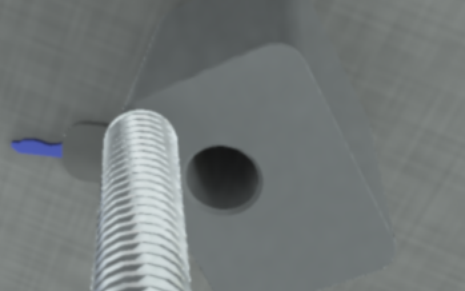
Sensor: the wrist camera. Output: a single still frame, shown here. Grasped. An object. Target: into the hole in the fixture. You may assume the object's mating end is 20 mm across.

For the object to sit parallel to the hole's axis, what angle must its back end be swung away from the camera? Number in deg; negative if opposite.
2
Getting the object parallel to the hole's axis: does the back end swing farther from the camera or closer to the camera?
farther
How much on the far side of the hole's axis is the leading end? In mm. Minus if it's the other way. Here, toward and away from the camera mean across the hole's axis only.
-13
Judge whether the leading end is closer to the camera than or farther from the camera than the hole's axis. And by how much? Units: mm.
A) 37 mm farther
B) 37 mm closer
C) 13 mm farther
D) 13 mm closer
D
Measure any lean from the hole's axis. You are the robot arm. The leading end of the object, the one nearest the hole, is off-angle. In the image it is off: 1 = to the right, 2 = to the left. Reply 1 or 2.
2
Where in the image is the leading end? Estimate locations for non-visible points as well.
(140, 140)
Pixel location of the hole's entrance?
(221, 180)
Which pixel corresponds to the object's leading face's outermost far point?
(135, 169)
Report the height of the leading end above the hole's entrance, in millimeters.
12
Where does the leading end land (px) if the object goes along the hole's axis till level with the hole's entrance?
(147, 121)
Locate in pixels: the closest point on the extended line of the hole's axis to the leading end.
(218, 202)
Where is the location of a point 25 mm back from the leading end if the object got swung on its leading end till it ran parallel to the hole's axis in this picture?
(124, 189)
